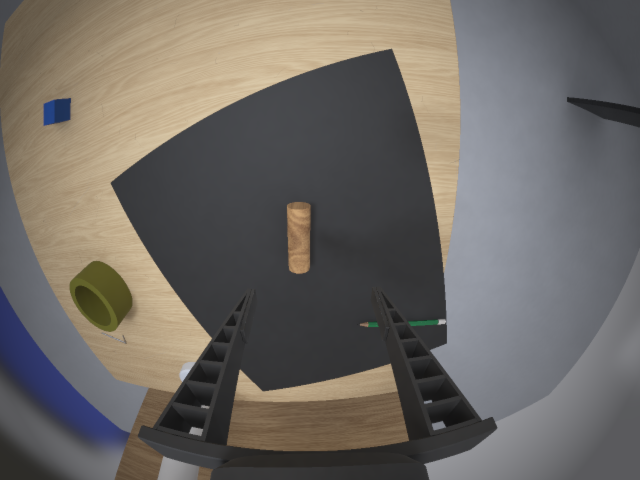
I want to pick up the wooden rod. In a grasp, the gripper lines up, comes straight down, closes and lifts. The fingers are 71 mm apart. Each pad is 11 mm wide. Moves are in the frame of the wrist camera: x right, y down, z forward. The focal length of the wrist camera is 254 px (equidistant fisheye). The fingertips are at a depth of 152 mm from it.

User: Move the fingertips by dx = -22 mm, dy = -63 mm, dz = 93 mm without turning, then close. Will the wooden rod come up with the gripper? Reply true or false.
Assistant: true

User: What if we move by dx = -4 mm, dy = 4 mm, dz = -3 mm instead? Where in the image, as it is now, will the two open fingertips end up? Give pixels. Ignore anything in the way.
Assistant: (248, 303) and (365, 301)

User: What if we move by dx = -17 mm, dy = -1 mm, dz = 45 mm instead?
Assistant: (249, 281) and (339, 280)

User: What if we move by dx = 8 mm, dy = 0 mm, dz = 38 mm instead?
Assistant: (278, 285) and (371, 283)

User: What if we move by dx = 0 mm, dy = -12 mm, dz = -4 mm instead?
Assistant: (254, 277) and (373, 275)
